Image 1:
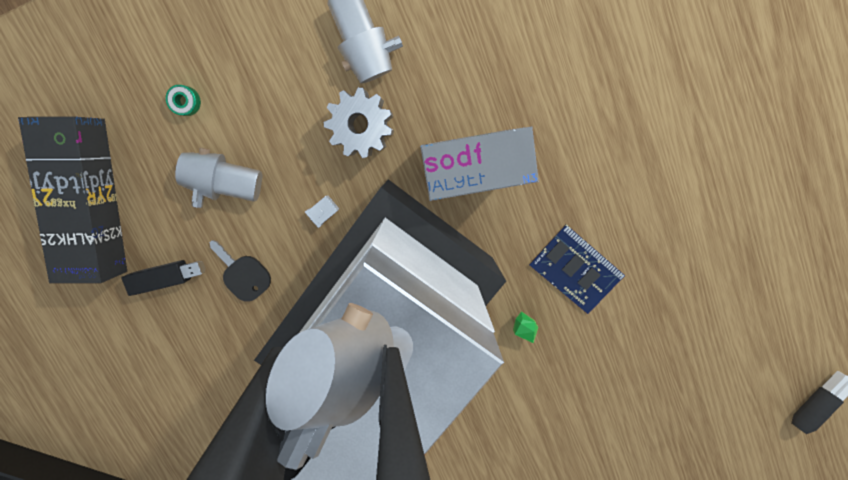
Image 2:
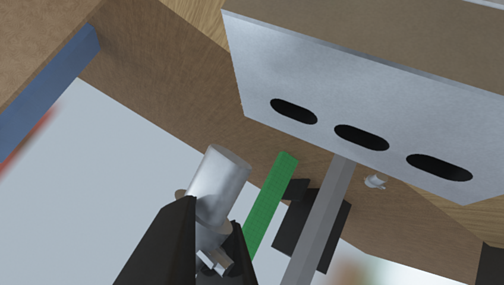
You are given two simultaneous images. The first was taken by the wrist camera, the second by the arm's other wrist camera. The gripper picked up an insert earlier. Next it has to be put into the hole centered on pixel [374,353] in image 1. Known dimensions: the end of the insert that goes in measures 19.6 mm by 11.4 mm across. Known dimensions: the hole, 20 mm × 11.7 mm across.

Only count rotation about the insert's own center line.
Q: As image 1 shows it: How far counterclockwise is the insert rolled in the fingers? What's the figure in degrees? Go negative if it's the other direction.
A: -27
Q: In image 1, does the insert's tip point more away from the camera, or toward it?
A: away
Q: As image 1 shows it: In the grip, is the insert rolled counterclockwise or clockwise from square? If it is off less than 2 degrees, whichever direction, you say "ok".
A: clockwise
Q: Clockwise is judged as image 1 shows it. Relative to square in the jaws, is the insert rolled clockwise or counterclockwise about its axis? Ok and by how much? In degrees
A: 27 degrees clockwise
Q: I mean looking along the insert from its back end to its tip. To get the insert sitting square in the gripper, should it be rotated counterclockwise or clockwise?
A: counterclockwise
